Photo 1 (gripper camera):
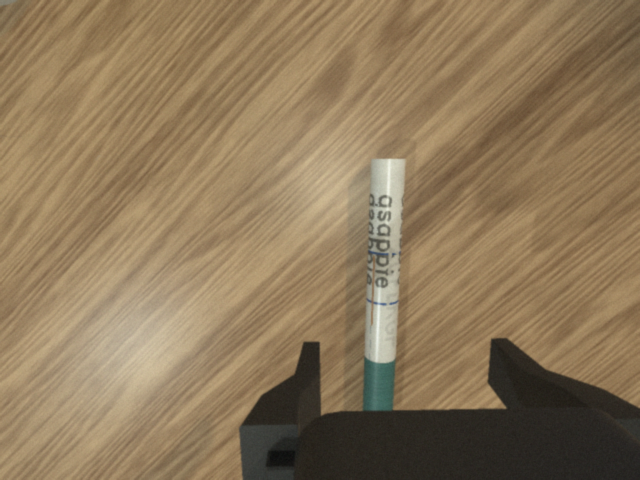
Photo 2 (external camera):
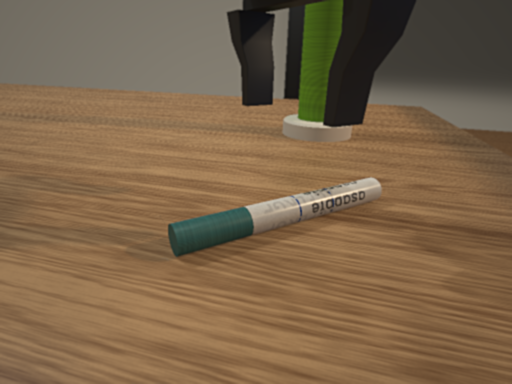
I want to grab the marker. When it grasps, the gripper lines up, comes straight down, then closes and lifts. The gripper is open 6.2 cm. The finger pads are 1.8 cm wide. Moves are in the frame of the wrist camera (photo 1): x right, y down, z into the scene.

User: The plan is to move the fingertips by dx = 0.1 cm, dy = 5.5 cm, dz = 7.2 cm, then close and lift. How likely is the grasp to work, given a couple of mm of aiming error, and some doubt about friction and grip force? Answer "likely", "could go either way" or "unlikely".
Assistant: likely

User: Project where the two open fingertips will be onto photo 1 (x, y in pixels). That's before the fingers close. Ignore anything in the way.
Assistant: (322, 421) and (435, 419)

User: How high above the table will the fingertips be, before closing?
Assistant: 0.4 cm

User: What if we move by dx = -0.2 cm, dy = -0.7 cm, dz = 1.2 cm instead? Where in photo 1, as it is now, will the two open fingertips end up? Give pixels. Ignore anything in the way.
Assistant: (315, 336) and (472, 333)

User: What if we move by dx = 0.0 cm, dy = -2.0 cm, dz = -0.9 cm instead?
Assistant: (320, 314) and (500, 311)

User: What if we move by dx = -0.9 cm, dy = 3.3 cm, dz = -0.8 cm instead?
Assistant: (295, 465) and (473, 462)

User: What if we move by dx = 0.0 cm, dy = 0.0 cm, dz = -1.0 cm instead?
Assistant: (320, 373) and (501, 370)

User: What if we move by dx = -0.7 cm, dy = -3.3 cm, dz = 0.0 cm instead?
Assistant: (302, 272) and (471, 269)
